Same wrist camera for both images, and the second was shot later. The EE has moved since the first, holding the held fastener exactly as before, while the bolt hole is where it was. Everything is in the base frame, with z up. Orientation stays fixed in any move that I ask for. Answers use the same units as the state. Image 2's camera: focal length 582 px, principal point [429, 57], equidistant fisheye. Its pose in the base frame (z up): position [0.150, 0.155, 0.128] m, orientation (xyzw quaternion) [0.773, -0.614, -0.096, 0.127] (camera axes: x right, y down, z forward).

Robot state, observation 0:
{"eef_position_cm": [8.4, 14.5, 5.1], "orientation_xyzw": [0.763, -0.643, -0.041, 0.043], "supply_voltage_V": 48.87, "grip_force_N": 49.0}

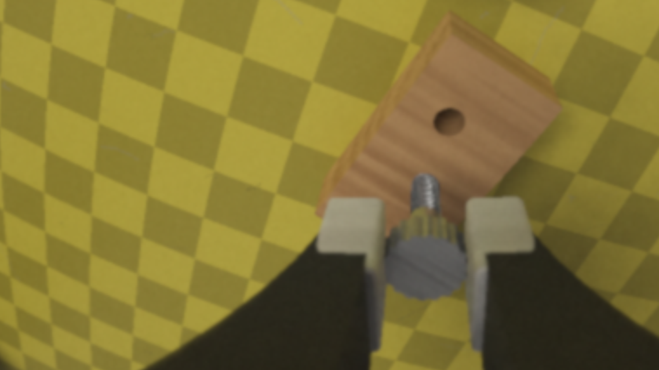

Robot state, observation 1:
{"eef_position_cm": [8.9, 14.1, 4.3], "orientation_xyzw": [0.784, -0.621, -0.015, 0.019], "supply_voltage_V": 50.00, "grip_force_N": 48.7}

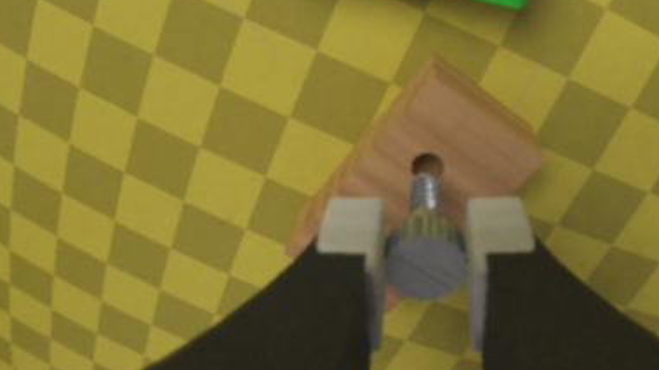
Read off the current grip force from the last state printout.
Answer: 48.7 N

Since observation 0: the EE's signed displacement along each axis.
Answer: [0.5, -0.4, -0.8]

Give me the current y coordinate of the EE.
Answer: 14.1
